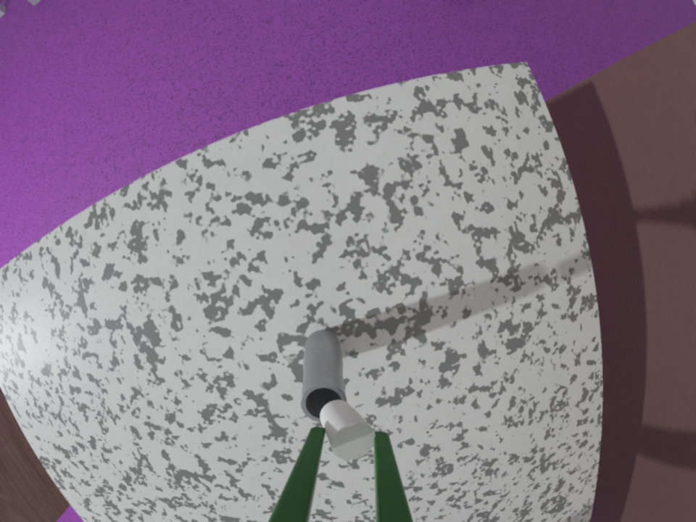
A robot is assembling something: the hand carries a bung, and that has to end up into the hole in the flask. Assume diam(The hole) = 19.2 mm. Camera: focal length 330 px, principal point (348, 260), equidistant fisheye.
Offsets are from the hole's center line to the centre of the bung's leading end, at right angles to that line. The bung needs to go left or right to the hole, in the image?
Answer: Left
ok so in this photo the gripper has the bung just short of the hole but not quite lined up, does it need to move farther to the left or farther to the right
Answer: farther to the left
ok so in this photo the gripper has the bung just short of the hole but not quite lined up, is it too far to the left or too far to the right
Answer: too far to the right
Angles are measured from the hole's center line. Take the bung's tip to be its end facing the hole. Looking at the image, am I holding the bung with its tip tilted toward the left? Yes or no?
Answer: Yes
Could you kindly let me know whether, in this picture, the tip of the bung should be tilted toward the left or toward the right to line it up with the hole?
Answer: The tip should be tilted toward the right.
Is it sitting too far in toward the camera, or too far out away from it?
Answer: Too far out away from it
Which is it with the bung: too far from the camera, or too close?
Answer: Too far from the camera, 2 mm.
